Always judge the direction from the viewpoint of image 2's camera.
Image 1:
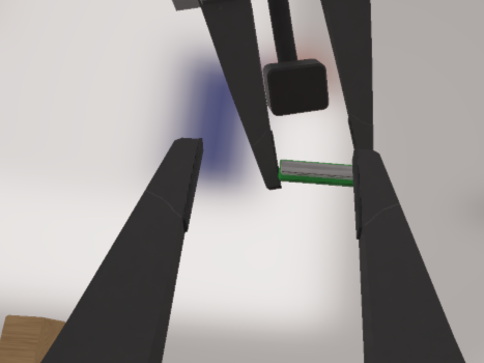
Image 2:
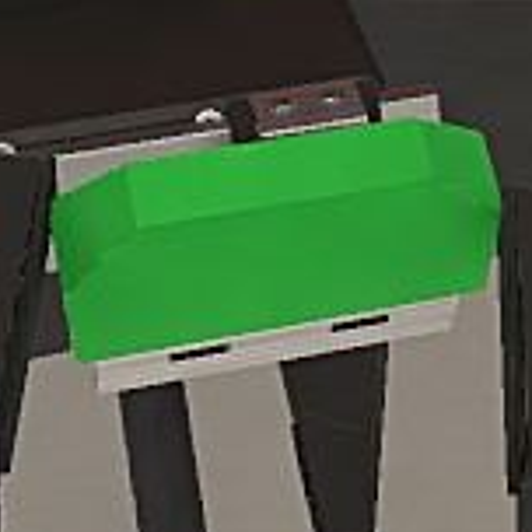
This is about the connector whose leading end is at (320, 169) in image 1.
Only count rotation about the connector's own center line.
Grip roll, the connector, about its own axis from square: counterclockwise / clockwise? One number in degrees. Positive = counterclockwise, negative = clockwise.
15
